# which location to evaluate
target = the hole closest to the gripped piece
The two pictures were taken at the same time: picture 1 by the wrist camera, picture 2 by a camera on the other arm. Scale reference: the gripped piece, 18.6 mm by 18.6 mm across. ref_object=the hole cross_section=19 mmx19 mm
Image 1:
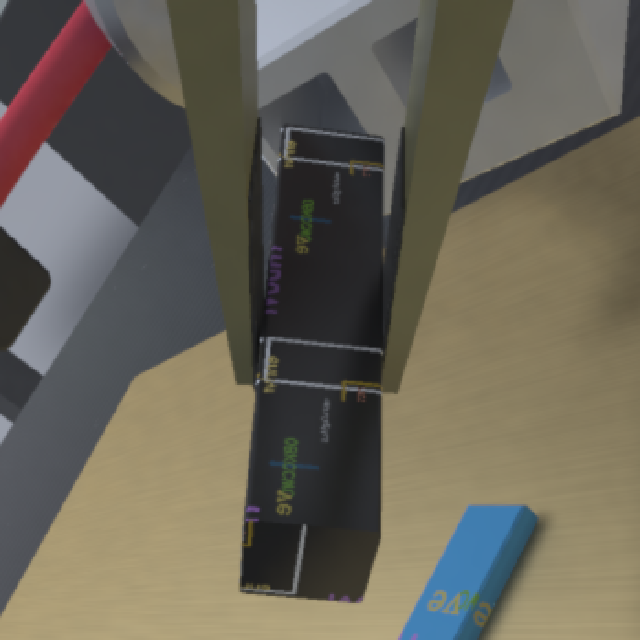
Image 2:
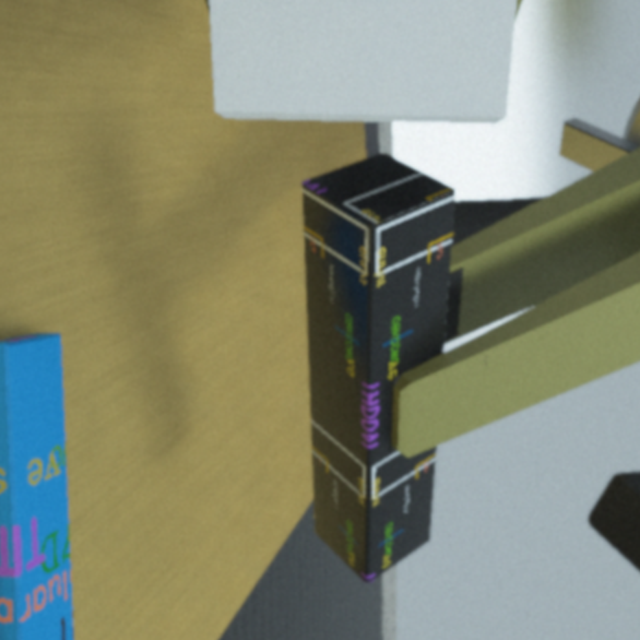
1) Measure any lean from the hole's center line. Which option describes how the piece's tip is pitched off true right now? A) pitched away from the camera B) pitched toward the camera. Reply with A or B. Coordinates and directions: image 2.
B
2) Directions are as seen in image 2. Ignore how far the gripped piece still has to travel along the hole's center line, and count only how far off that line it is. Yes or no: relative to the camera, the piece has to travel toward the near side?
Yes
